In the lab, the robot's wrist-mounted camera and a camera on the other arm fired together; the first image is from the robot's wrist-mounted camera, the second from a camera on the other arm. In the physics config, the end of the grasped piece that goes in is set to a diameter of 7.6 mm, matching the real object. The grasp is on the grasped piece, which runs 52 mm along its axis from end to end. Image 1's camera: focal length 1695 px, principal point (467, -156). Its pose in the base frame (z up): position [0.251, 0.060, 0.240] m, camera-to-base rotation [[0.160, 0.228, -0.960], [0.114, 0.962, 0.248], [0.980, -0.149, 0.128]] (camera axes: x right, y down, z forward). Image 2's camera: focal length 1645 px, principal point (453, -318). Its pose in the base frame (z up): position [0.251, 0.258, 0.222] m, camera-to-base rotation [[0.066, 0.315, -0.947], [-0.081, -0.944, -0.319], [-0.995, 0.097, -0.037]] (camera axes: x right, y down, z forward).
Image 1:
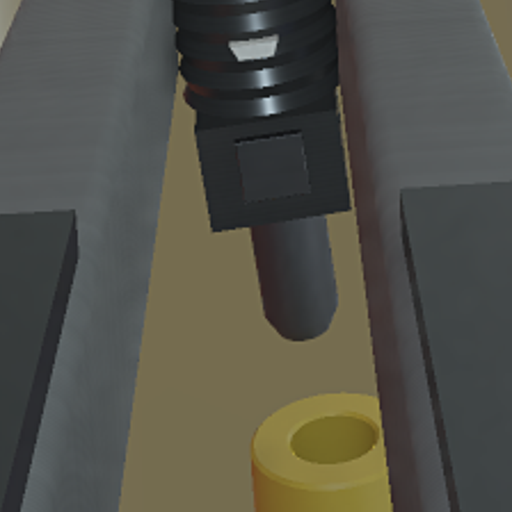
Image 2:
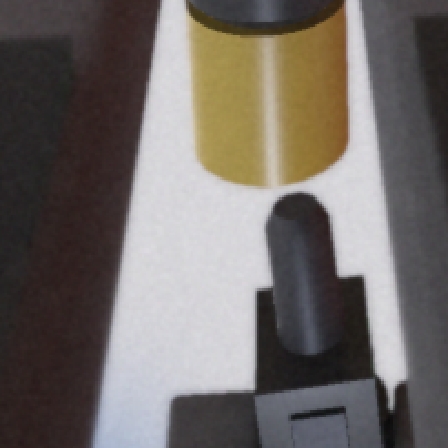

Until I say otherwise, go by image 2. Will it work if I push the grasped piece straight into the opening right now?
No. Tilt the grasped piece's rear end 5° to the left, pivoting on its leading end. Shift the grasped piece 2.2 mm to the left and 3.5 mm nearer to the camera. Then guide it straight in.
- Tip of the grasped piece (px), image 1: (304, 326)
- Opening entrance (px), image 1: (333, 436)
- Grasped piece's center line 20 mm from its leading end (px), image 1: (275, 147)
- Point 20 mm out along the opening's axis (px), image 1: (322, 255)
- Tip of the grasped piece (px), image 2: (295, 205)
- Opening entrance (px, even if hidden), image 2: (272, 143)
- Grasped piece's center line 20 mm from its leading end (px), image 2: (315, 355)
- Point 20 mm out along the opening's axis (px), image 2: (278, 298)
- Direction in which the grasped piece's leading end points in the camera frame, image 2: [-0.09, -0.95, -0.29]
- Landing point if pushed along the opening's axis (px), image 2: (292, 123)
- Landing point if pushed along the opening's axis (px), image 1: (310, 419)

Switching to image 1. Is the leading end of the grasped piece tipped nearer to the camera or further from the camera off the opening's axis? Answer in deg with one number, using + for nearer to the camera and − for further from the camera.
-2

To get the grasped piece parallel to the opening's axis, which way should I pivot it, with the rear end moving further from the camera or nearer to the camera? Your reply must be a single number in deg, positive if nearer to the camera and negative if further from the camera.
-2
